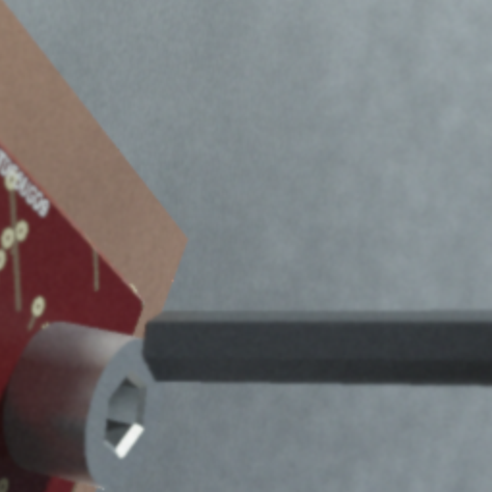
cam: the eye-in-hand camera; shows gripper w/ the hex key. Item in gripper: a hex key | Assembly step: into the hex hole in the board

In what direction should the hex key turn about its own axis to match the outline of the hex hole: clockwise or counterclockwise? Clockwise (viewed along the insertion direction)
counterclockwise
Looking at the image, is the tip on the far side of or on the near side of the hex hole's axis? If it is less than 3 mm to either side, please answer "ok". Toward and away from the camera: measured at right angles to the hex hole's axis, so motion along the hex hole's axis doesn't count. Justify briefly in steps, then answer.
Tip at (155, 346), hex hole at (126, 413)
Gap along the axis ≈ 5.5 mm
Pushed straight in, it lands at (95, 333)
Its miss has a component of 48.3 px to the near side
Scale that way ≈ 5.58 px/mm
Offset = 48.3 / 5.58 = 8.7 mm
Answer: near side
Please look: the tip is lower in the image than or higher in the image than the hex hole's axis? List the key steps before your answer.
Tip at (155, 346), hex hole at (126, 413)
Gap along the axis ≈ 5.5 mm
Pushed straight in, it lands at (95, 333)
Its miss has a component of 71.6 px toward the top of the picture
Scale that way ≈ 11.93 px/mm
Offset = 71.6 / 11.93 = 6.0 mm
Answer: higher
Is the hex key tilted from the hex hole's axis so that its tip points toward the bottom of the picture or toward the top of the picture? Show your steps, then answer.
Tip at (155, 346)
20 mm back along its center line: (392, 347)
If it were straight, that would be at (387, 394)
The difference has a component of 47.5 px toward the top of the picture
At about 13.16 px/mm, that's 47.5 / 13.16 = 3.6 mm
Its rear end leans asin(3.6 / 20) = 10° that way, so its tip points toward the bottom of the picture
Answer: down
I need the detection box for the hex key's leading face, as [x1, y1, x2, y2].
[139, 312, 169, 380]
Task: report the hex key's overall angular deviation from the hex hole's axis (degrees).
10 degrees
